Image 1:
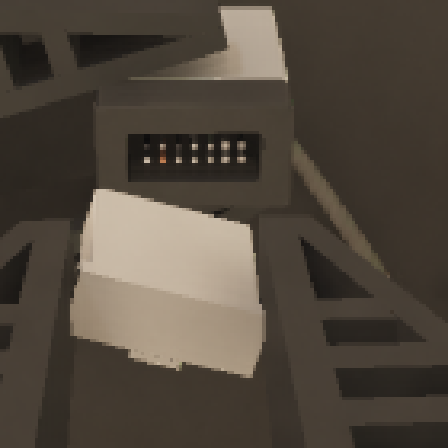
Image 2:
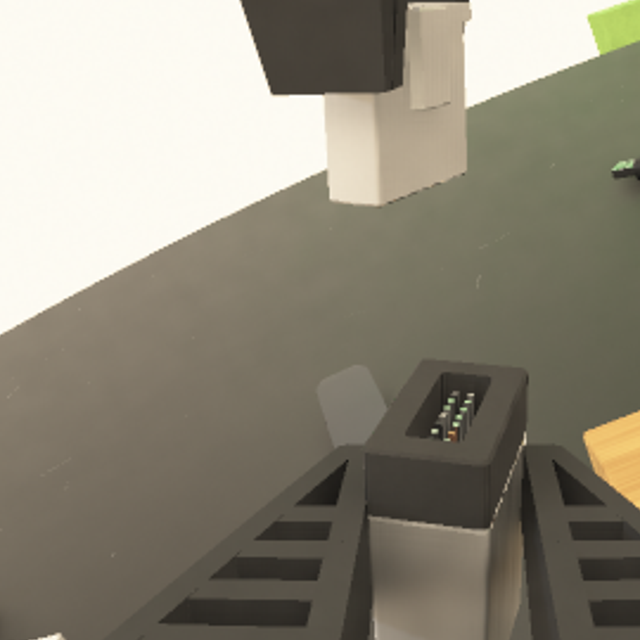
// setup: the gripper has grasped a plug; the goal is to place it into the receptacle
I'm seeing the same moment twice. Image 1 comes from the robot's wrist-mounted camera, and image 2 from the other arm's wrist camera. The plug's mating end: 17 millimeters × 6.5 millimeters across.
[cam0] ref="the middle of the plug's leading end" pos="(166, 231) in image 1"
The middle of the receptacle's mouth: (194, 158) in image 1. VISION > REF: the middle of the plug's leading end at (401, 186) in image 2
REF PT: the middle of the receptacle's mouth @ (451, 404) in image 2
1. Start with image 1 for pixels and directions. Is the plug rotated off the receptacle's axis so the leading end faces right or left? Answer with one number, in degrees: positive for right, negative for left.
-1

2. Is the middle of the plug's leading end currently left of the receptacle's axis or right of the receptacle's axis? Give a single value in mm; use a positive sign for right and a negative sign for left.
-3.4

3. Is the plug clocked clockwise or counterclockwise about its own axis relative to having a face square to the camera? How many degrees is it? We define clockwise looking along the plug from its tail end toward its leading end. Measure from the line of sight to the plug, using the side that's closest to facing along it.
clockwise, 17°

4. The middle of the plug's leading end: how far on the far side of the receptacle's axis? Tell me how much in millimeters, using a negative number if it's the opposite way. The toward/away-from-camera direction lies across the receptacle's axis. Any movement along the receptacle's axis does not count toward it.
-4.2

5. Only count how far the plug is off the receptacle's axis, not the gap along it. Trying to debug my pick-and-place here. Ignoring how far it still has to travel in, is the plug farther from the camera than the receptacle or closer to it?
Closer

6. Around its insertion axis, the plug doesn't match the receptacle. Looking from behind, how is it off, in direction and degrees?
Clockwise by 17°

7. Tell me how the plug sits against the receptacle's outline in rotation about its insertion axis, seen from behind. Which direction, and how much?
Clockwise, 17 degrees

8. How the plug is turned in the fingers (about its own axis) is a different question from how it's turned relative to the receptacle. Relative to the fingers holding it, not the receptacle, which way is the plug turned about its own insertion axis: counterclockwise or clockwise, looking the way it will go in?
Clockwise

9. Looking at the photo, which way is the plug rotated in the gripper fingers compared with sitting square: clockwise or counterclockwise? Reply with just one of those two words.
clockwise

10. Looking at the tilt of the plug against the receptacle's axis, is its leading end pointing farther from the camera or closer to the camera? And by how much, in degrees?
farther, 1°
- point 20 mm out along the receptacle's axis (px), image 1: (197, 235)
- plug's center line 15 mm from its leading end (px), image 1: (167, 304)
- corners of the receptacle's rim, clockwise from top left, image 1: (125, 134), (263, 133), (262, 181), (126, 182)
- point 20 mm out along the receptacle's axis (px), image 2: (449, 241)
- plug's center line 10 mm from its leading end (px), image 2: (397, 92)
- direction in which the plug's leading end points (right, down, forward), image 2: [0.03, 0.87, 0.50]
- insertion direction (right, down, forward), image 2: [0.01, 0.86, 0.52]
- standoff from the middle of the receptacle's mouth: 26.8 mm
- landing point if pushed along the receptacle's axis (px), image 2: (408, 413)
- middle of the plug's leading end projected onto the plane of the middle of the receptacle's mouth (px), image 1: (167, 128)

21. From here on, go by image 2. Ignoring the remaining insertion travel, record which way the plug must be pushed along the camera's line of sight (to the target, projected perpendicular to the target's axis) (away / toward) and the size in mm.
Away, 2.1 mm

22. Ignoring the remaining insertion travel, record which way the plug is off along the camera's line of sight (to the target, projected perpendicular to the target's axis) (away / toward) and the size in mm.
Toward, 2.1 mm

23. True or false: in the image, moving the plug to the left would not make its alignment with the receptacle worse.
False

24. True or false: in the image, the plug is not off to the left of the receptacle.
False
